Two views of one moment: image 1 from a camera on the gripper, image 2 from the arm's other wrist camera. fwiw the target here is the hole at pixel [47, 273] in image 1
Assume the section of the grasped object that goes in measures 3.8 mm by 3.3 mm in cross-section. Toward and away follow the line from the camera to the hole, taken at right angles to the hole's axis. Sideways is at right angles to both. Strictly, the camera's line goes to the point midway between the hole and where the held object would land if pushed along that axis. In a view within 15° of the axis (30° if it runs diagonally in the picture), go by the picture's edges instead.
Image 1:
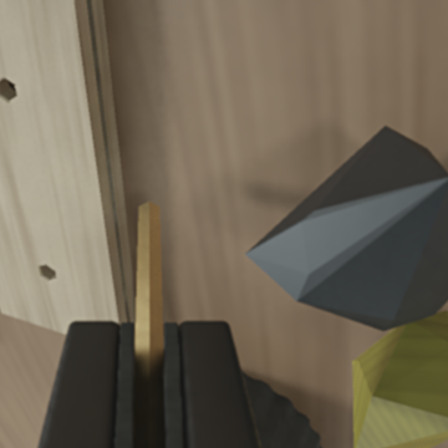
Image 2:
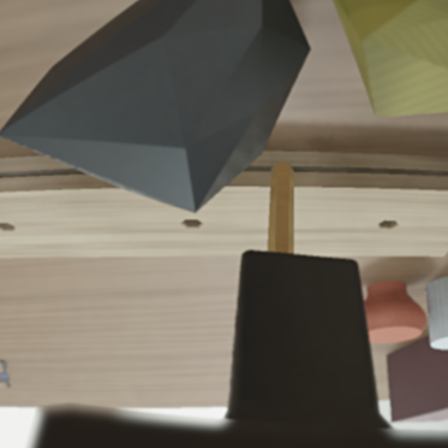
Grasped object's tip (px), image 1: (149, 210)
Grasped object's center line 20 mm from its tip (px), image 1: (149, 293)
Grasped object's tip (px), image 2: (282, 170)
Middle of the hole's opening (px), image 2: (388, 224)
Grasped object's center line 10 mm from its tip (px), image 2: (281, 206)
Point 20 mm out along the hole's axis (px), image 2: (397, 316)
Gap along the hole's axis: 2.6 mm
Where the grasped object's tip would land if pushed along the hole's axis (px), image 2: (282, 156)
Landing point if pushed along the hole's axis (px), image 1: (156, 201)

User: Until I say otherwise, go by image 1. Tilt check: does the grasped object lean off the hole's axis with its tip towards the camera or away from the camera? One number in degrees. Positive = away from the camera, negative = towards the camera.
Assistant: 19

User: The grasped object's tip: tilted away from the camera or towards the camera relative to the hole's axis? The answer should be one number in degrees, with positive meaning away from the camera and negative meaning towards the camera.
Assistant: 19

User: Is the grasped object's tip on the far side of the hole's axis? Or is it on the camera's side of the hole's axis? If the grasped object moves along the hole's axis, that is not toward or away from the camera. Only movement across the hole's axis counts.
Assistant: Camera's side

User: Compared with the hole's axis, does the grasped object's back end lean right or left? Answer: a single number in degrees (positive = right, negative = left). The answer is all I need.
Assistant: 18

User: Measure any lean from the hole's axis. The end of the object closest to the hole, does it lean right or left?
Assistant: It leans left.

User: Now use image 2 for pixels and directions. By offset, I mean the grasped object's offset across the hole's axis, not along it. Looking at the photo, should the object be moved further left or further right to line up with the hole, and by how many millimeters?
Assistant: Further right, 18.5 mm

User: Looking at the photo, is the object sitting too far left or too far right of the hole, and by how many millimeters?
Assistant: Too far left, 18.5 mm
